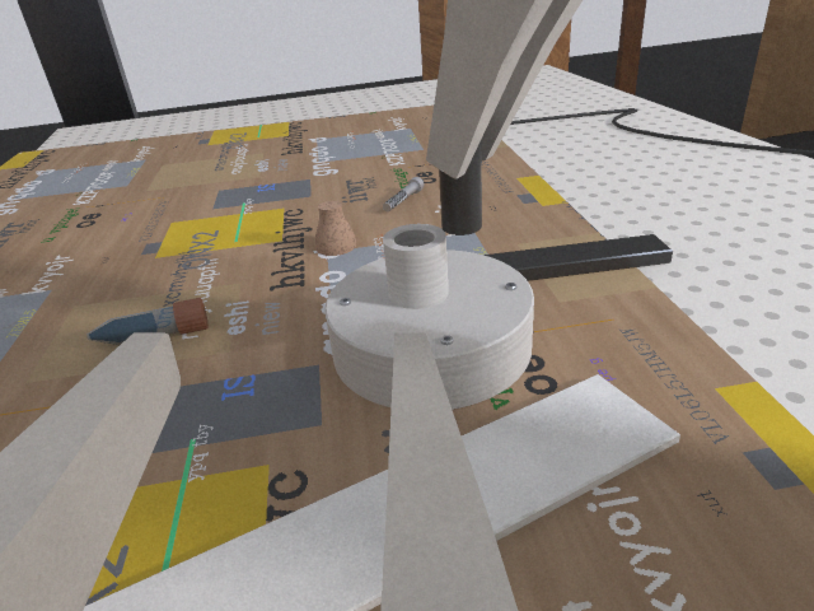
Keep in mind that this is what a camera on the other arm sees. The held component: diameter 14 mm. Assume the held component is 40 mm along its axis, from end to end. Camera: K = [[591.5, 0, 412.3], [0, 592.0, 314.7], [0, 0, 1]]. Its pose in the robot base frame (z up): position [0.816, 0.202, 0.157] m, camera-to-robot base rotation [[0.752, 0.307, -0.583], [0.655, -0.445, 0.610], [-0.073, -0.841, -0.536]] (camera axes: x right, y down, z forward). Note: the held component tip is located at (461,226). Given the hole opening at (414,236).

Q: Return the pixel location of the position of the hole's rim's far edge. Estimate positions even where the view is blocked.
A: (414,228)
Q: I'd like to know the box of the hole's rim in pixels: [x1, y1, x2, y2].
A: [393, 228, 434, 245]
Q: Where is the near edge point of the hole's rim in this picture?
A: (414,245)
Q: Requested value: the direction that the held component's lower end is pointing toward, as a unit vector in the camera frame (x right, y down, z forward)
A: [0.07, 0.83, 0.56]
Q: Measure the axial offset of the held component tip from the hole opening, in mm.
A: 3.9 mm
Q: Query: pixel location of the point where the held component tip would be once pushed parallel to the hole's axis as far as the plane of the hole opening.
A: (462,236)
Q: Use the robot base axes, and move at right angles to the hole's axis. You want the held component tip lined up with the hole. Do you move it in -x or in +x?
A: -x
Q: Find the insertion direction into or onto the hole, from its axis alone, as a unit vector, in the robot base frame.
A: [0.00, 0.00, -1.00]
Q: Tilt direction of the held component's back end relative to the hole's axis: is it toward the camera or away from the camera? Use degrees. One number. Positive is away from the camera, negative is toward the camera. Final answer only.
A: -2
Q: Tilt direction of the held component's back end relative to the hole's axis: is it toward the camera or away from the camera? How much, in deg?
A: toward, 2°
